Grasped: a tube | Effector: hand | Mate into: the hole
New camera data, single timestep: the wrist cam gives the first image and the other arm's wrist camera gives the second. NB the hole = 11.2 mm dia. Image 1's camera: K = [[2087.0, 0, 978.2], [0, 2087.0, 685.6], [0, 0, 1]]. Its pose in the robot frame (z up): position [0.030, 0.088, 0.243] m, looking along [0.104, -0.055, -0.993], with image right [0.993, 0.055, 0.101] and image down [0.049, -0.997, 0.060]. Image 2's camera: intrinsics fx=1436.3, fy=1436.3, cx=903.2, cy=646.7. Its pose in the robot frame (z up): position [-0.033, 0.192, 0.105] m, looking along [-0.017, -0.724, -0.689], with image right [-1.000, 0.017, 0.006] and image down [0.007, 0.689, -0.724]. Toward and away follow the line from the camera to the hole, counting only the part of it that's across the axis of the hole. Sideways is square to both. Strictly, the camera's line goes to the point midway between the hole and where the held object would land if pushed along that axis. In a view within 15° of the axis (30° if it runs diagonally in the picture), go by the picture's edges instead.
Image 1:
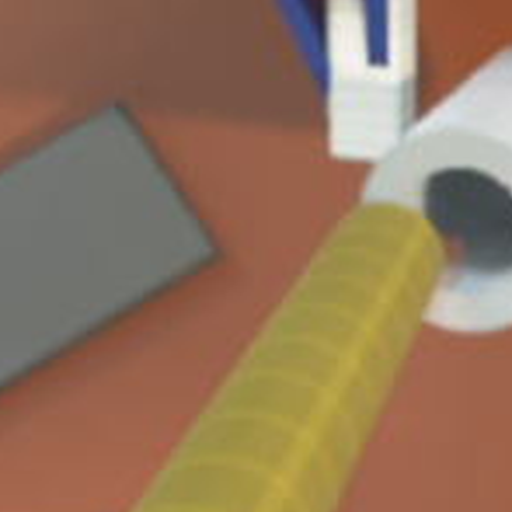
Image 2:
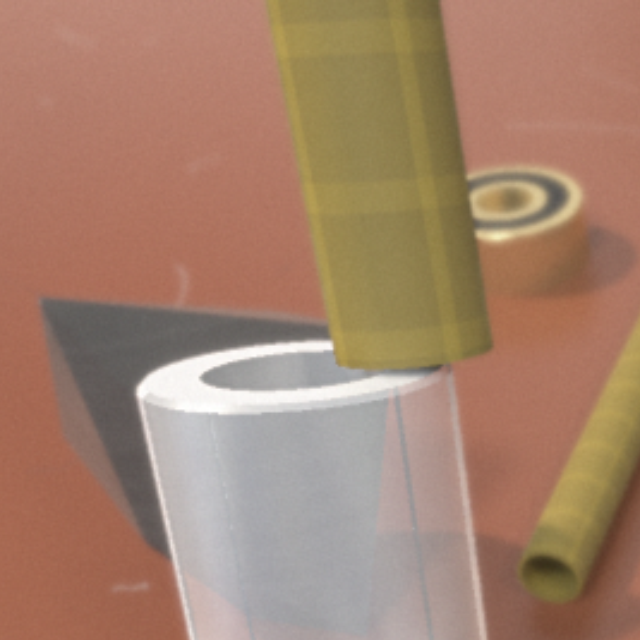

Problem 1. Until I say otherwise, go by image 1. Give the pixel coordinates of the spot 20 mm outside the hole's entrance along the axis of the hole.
(425, 281)
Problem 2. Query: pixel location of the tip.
(387, 256)
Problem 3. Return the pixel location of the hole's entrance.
(463, 231)
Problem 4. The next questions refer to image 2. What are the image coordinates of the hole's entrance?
(298, 369)
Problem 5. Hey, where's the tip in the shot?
(416, 354)
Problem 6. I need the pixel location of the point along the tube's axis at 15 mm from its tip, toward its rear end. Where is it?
(371, 100)
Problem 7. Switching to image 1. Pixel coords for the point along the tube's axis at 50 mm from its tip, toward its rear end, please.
(283, 434)
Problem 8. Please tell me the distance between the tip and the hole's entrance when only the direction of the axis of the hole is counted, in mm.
0 mm
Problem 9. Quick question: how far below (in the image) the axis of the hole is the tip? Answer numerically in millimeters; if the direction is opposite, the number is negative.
+2
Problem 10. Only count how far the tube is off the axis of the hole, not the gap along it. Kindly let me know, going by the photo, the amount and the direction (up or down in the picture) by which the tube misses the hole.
Down, 2 mm
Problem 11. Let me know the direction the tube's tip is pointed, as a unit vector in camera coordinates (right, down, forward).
[-0.12, -0.42, 0.90]
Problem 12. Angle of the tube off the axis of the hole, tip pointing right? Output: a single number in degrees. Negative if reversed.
-2
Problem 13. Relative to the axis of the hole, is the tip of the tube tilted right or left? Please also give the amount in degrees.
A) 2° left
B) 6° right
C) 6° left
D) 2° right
A
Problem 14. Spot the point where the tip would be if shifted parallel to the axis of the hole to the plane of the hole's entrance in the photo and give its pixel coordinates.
(388, 255)
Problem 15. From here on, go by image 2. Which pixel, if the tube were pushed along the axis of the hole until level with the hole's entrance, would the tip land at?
(416, 360)
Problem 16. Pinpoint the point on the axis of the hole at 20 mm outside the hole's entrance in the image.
(238, 14)
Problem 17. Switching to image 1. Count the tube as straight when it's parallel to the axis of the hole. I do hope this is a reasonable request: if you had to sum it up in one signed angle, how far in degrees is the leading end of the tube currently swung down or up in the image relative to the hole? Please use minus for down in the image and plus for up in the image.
+2°
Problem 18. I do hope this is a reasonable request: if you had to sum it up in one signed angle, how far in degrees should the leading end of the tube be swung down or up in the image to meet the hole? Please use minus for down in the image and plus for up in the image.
-2°
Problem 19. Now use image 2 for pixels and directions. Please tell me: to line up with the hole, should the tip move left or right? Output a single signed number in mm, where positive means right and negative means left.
-7
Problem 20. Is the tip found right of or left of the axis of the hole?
right
